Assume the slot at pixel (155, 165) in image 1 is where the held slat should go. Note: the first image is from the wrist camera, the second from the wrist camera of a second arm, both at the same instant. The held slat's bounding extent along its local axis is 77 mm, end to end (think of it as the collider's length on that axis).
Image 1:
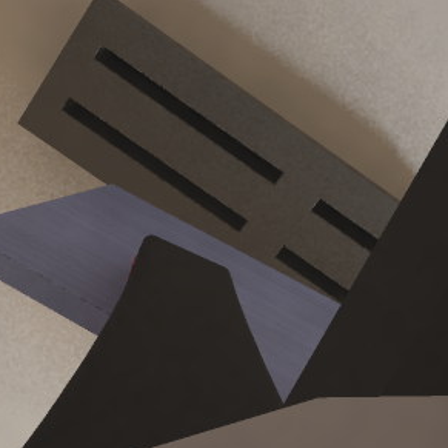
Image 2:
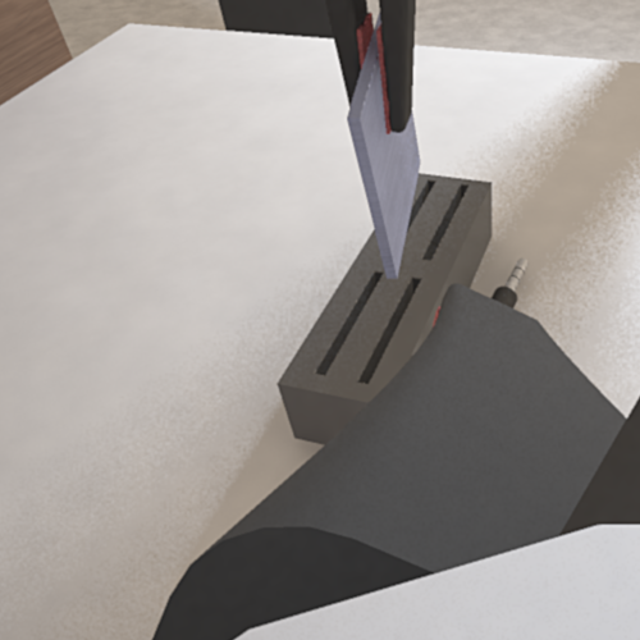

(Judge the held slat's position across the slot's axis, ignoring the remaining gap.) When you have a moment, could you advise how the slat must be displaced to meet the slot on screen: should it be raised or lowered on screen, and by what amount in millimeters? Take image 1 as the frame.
Raised, 15 mm

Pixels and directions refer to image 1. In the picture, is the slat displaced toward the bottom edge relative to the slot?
Yes

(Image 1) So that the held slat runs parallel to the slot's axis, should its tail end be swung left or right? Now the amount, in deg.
Right, 9°
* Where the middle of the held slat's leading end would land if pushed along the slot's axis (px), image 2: [412, 288]
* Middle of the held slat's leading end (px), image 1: [220, 249]

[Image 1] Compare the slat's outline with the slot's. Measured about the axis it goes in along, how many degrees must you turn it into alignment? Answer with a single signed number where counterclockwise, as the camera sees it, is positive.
-10 degrees
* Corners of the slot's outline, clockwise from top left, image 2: [412, 277], [421, 278], [368, 383], [357, 381]
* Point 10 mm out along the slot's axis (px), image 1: [151, 171]
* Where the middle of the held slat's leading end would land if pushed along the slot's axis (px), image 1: [222, 214]
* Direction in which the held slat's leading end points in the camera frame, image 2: [0.09, 0.57, 0.82]
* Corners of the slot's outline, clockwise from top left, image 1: [69, 97], [247, 220], [238, 232], [61, 109]

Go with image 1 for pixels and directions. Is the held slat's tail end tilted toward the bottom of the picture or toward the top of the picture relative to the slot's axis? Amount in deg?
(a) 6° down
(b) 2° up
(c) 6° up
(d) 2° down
c
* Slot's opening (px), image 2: [391, 326]
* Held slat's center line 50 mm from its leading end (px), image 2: [385, 119]
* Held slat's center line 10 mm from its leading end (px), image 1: [213, 257]
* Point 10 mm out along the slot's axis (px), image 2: [389, 309]
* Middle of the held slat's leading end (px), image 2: [404, 216]

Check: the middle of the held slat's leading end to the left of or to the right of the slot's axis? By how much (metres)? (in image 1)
Right, 0.022 m
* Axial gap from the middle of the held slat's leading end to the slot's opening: 0.040 m

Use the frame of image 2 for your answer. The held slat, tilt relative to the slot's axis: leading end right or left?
Right

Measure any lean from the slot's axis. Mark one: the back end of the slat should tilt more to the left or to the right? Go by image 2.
right
